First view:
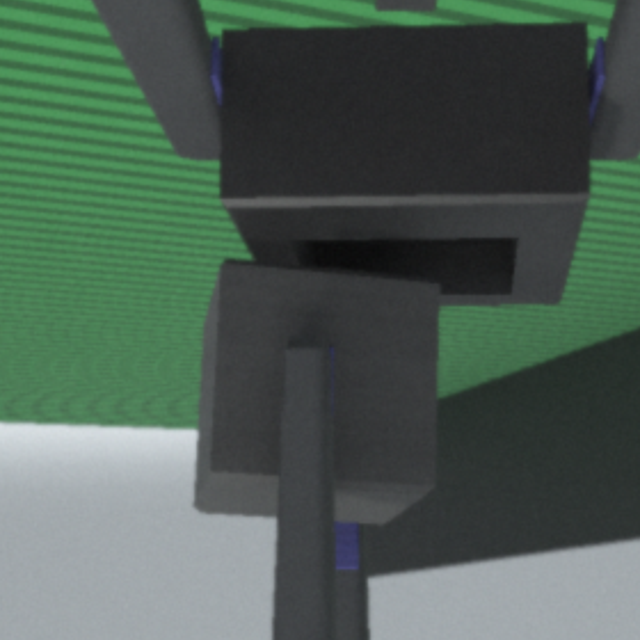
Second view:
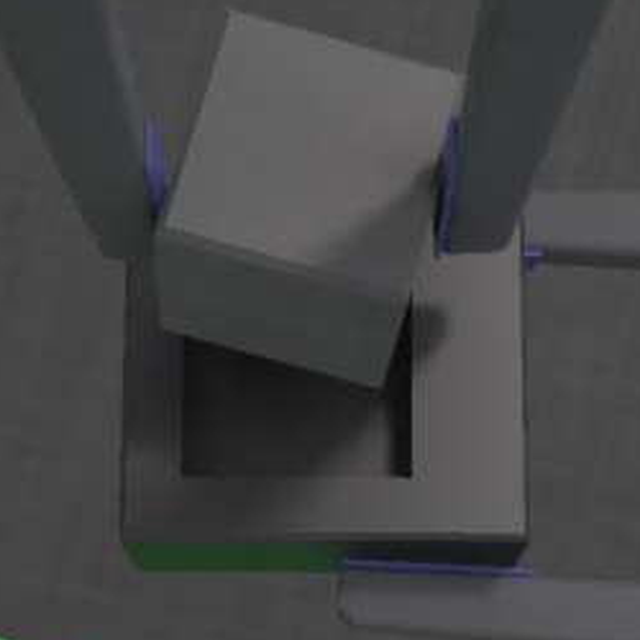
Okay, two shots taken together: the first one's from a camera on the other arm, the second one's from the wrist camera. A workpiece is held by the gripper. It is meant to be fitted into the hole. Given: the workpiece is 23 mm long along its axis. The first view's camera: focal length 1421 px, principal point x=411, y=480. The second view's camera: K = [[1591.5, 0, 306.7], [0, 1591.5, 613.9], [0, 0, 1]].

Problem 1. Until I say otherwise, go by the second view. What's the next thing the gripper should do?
Swing the workpiece's tail end 4 degrees left, pivoting on its leading end. Roll it 15 degrees counterclockwise, as seen from its tail end. Move the workpiece 0.07 cm left and 1.02 cm to the near side. Then push it straight in.

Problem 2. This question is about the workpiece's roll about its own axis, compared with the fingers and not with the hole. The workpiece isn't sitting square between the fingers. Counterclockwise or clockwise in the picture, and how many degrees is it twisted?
Clockwise, 16°

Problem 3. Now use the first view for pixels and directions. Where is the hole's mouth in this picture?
x=408, y=269

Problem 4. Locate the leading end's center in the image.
x=315, y=298

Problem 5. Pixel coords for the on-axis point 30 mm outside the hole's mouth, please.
x=408, y=541

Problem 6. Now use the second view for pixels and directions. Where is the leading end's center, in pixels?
x=300, y=259

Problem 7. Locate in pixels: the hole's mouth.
x=297, y=366

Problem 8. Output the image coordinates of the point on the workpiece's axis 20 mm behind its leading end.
x=312, y=166

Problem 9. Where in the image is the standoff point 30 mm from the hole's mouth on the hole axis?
x=292, y=250

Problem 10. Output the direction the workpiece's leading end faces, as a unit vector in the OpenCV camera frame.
[-0.06, 0.20, 0.98]

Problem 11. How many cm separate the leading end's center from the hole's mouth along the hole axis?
0.32 cm

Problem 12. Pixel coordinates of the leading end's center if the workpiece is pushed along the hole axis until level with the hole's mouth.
x=300, y=271

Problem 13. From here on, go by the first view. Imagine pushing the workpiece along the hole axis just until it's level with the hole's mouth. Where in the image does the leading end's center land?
x=315, y=269

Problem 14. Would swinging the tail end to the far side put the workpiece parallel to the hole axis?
yes

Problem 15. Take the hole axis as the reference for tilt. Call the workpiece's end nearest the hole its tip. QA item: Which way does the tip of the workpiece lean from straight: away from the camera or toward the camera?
The tip leans 4° away from the camera.
